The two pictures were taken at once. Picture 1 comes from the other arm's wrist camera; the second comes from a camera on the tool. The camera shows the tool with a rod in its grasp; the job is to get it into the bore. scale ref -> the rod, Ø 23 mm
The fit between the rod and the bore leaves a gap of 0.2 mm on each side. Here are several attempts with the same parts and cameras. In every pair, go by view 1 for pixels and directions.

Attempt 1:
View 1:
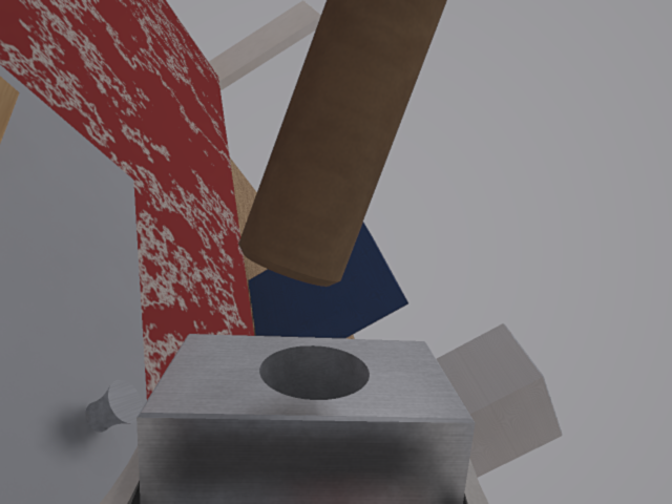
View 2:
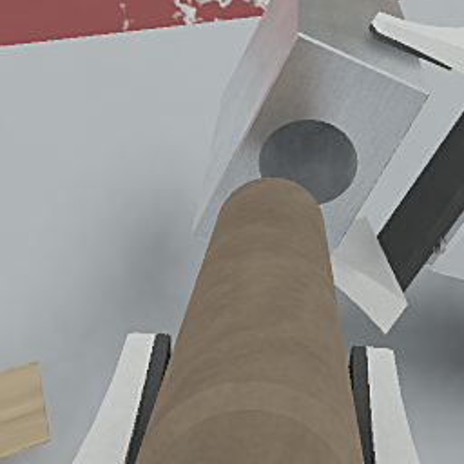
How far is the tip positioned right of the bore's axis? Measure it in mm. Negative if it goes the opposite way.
-6.9
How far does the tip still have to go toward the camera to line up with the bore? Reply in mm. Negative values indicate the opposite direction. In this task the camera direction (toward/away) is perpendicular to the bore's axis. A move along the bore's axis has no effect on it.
5.6
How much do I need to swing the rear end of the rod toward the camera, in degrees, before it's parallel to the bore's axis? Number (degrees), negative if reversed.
8
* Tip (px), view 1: (287, 269)
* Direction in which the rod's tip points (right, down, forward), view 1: [-0.35, 0.93, 0.07]

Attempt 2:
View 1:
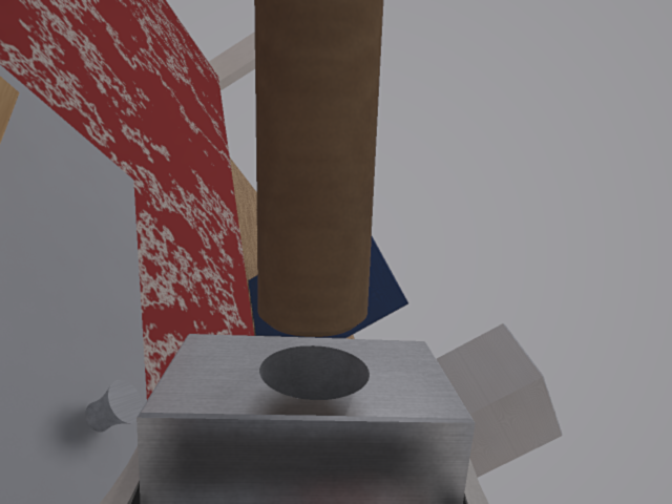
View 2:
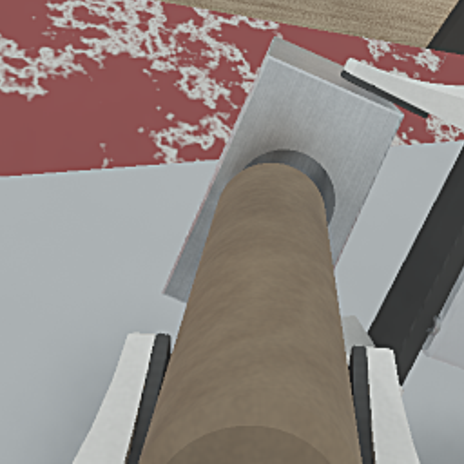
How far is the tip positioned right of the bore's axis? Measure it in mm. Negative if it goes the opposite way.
-1.0
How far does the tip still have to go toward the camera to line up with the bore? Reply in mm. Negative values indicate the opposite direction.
2.4
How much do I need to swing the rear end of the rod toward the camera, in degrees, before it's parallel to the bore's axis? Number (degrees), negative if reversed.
-1
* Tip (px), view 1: (312, 317)
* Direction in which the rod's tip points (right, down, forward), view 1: [-0.03, 0.97, 0.24]

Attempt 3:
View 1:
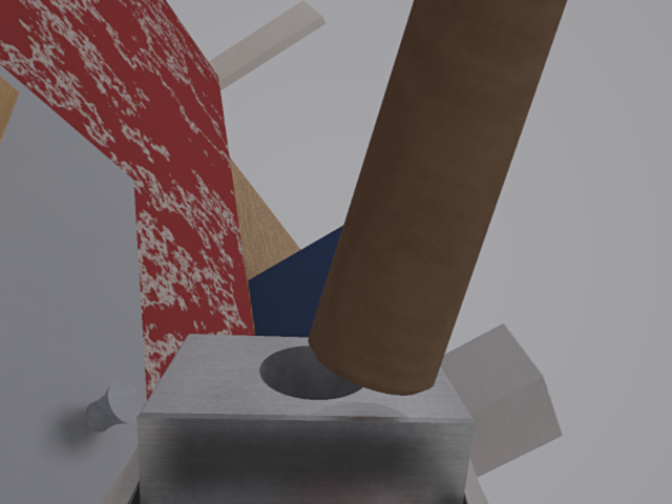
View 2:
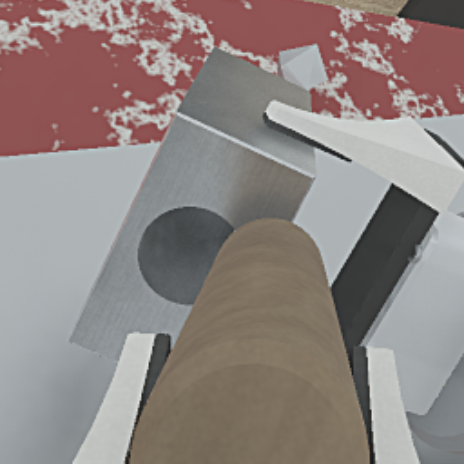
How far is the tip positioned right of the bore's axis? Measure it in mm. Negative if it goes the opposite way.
10.1
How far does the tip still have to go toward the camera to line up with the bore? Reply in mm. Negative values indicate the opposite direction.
-14.8
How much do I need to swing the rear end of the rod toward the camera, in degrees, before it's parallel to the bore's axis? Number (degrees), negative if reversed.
8
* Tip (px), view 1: (367, 367)
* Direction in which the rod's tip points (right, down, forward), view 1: [-0.30, 0.95, 0.10]

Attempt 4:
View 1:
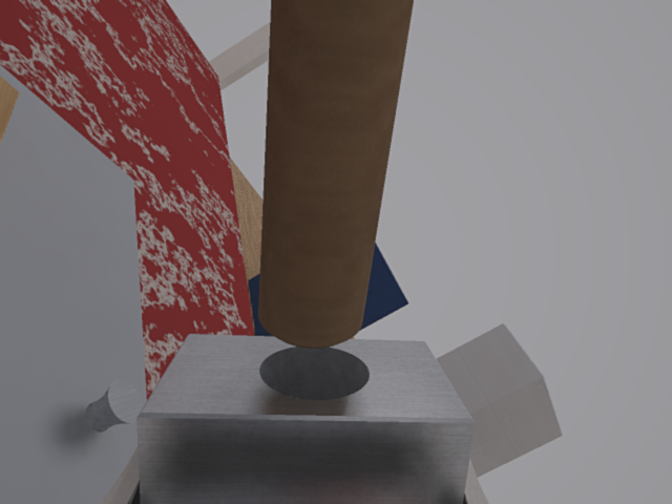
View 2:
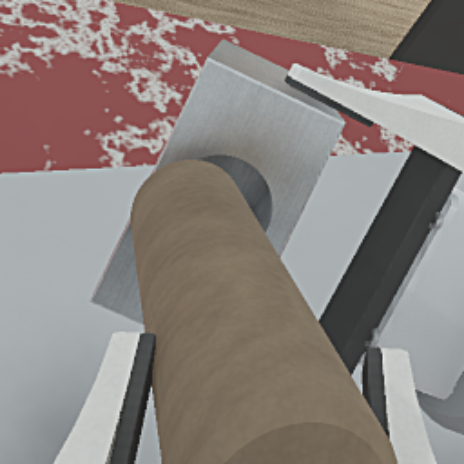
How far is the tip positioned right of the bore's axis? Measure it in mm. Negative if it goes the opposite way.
-1.6
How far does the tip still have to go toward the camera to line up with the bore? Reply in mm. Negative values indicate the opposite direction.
6.4
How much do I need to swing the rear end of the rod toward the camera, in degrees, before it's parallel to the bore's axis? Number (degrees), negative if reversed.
-12
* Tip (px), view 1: (310, 321)
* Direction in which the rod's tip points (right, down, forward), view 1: [-0.11, 0.90, 0.42]

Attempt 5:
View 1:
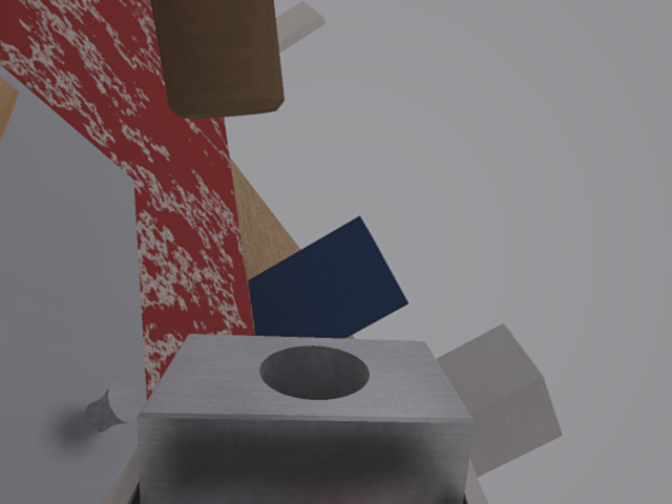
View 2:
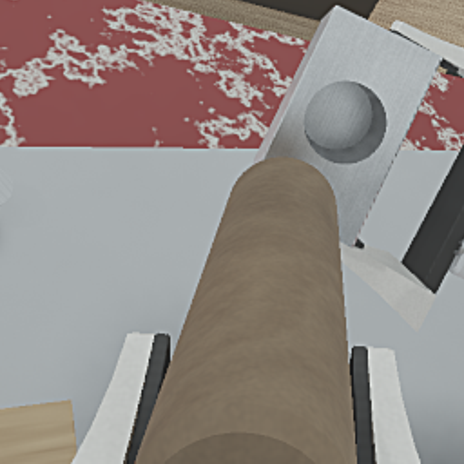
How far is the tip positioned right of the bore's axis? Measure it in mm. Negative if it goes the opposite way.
-19.3
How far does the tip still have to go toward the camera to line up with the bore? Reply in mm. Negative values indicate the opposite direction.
11.1
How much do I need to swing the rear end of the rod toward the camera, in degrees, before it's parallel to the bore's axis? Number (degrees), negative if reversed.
-1
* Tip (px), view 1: (229, 114)
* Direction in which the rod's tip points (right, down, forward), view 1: [0.08, 0.96, 0.26]
